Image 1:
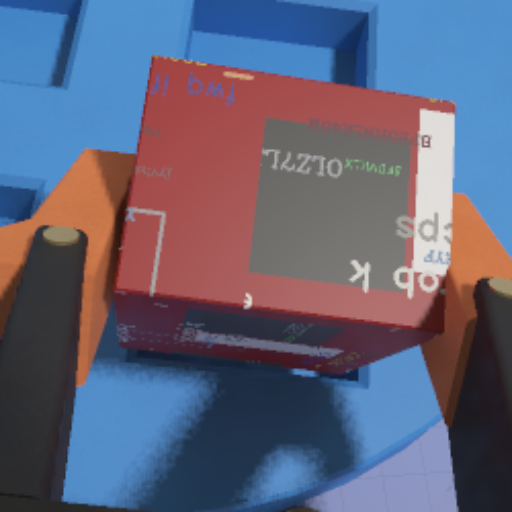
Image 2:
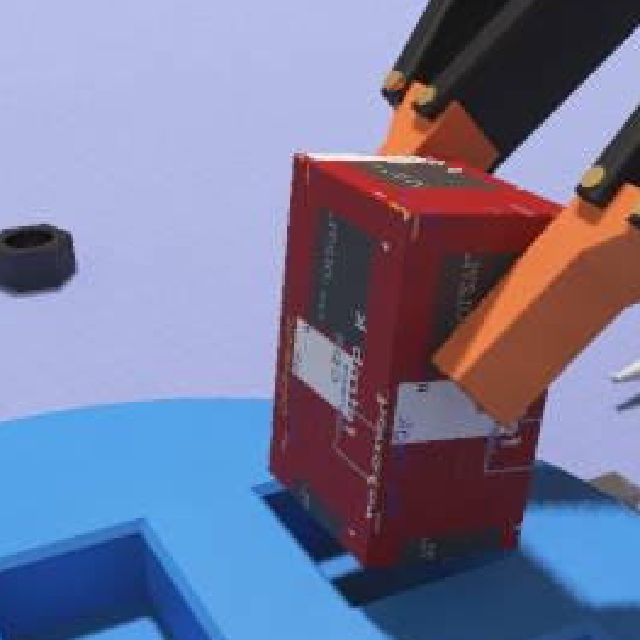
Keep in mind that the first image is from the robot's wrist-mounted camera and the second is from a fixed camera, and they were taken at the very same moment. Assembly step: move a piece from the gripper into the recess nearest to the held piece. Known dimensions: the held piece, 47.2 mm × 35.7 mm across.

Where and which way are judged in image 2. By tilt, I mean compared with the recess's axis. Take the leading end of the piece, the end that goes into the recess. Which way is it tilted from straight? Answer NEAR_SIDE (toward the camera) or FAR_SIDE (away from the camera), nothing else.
NEAR_SIDE

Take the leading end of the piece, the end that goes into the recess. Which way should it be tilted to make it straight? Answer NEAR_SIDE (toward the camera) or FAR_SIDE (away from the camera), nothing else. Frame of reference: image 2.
FAR_SIDE

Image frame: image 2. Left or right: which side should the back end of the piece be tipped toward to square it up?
Left

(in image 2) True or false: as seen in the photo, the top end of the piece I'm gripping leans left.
False

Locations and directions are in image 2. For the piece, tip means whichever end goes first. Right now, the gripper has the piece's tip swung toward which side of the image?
Left

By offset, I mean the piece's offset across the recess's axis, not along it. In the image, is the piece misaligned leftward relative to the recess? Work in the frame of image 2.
No

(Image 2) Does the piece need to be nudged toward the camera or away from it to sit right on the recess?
Away from it

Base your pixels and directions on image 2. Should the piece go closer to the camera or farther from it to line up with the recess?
Farther
